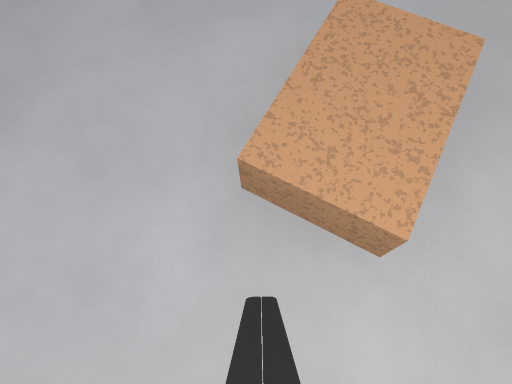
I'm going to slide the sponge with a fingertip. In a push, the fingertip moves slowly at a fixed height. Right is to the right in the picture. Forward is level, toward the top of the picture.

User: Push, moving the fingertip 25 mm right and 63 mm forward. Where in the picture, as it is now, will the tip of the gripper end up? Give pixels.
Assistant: (321, 142)

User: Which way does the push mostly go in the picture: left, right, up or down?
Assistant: up

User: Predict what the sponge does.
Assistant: It slides, and turns clockwise by about 5° (seen from above).

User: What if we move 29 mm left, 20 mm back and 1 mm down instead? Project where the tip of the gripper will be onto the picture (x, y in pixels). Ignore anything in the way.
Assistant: (172, 368)

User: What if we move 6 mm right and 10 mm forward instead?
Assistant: (278, 273)

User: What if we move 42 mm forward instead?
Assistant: (260, 189)
